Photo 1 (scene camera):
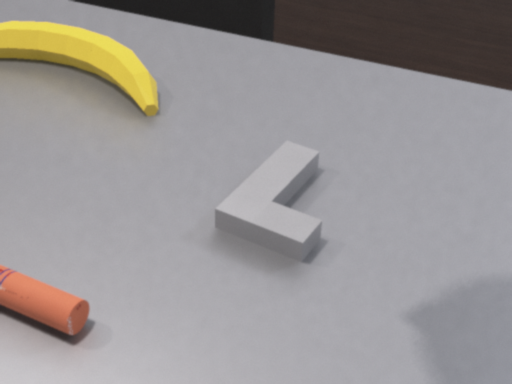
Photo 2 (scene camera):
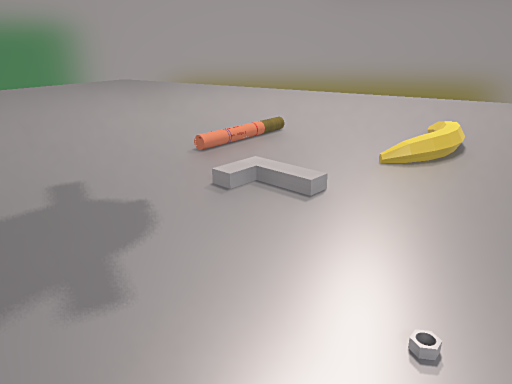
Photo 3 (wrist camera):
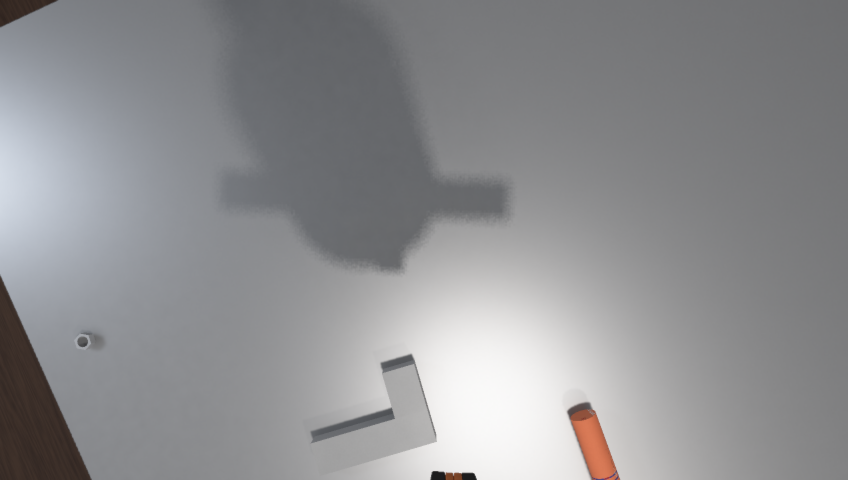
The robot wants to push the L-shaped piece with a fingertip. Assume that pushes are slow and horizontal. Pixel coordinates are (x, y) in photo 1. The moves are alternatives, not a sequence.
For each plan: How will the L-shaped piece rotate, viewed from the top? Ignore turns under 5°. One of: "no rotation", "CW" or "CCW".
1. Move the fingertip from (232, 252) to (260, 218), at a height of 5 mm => no rotation
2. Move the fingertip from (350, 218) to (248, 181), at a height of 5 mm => CCW
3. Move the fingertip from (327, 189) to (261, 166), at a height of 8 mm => CCW
